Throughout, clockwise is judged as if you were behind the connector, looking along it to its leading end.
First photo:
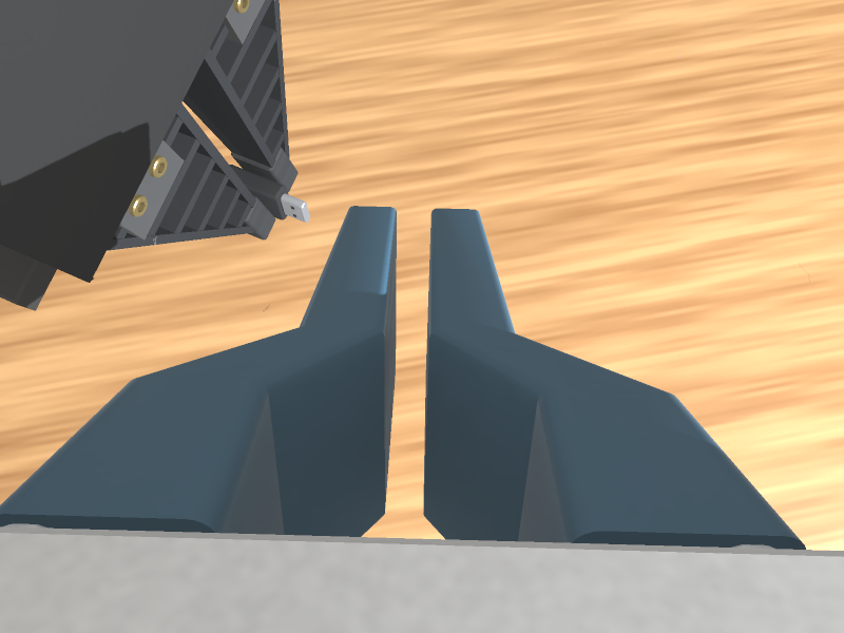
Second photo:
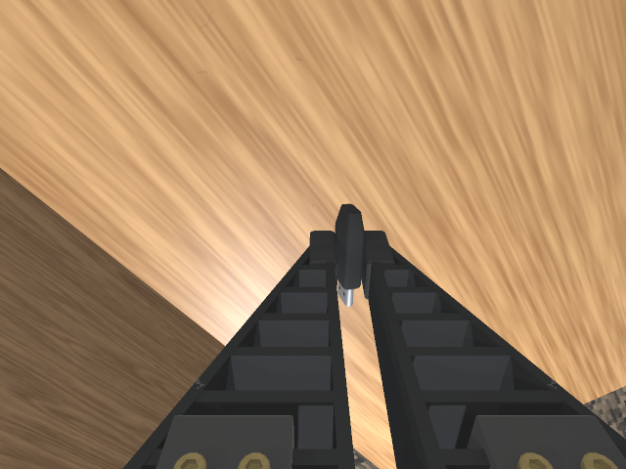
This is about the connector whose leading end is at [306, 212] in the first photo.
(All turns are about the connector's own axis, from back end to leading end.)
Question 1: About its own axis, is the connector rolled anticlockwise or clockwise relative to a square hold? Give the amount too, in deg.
17° anticlockwise

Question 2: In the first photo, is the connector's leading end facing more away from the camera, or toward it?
toward
